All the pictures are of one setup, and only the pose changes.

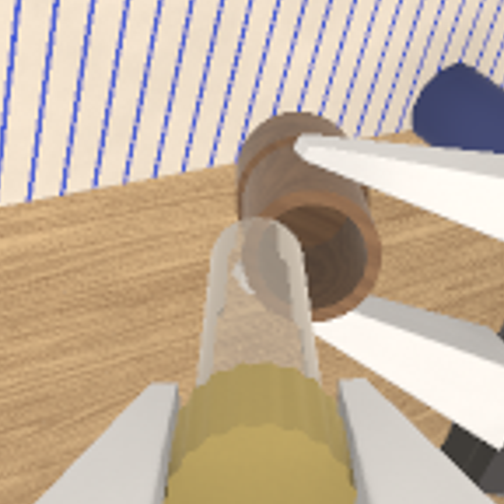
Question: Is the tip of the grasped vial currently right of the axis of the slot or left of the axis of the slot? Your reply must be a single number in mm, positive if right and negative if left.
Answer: -8.6
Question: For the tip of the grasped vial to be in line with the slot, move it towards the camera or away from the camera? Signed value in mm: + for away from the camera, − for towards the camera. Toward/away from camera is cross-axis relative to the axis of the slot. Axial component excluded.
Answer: 2.6

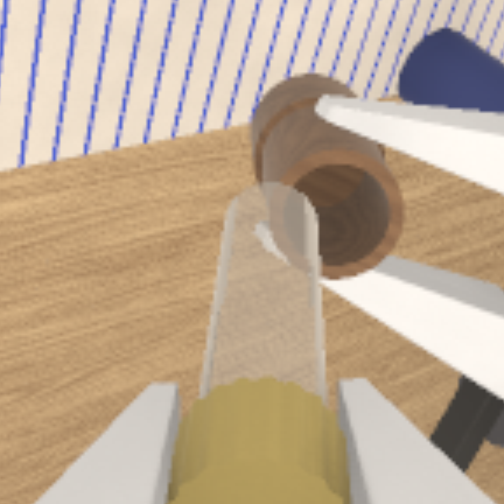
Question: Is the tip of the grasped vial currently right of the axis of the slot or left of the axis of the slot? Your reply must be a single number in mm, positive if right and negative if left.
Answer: -10.3
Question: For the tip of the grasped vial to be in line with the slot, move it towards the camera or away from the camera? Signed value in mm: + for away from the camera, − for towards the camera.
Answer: 5.3

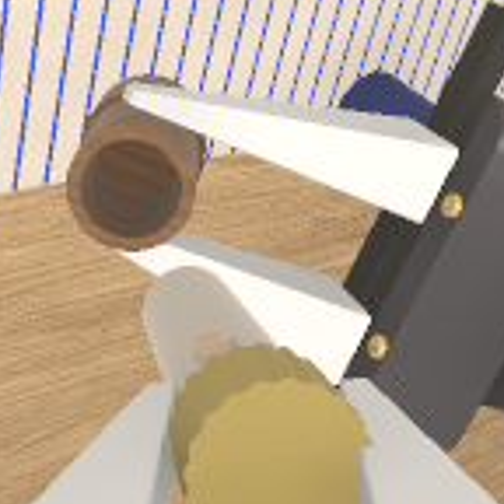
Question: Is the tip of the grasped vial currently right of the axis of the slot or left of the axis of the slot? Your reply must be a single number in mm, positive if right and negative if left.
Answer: 12.3
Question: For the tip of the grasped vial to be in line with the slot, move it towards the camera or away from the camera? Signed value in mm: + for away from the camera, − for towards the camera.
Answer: -10.6

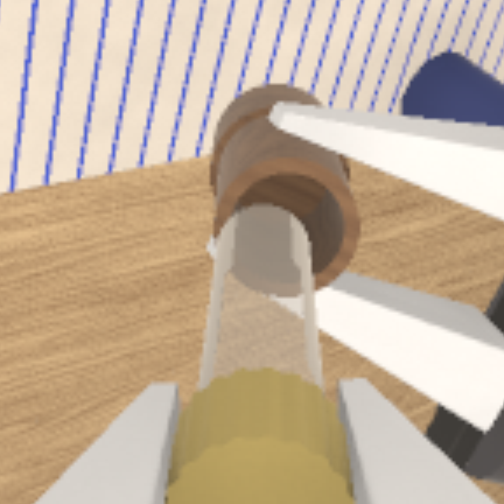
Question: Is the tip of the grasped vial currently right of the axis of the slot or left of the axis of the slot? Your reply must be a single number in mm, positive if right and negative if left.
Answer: -3.9
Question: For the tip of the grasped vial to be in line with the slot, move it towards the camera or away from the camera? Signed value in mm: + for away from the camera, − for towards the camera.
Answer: -2.3

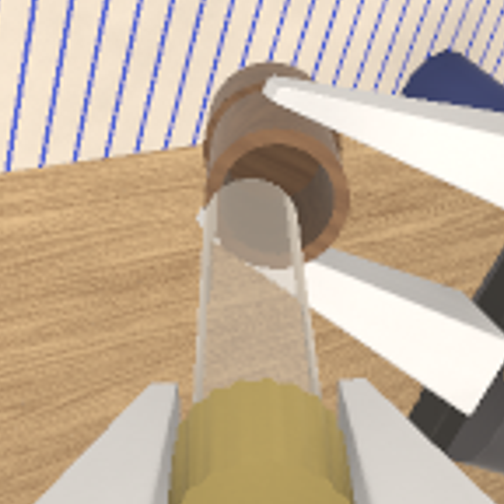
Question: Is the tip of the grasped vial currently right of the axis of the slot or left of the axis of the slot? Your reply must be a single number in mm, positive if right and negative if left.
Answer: -4.1
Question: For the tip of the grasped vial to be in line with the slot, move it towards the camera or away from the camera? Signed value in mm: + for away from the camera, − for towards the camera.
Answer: -2.0

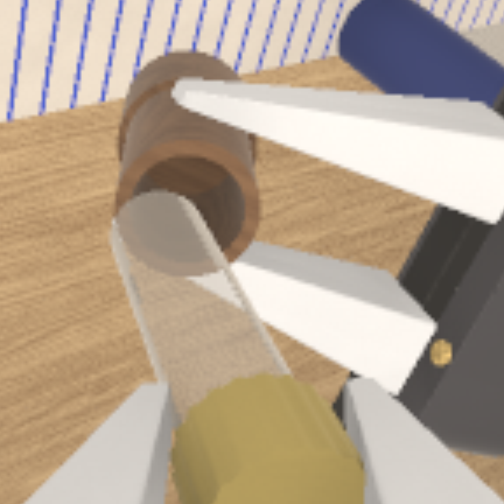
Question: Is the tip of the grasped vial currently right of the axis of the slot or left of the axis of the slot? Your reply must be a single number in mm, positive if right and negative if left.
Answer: -4.6
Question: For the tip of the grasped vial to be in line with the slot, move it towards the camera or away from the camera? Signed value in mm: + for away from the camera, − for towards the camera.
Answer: -2.4
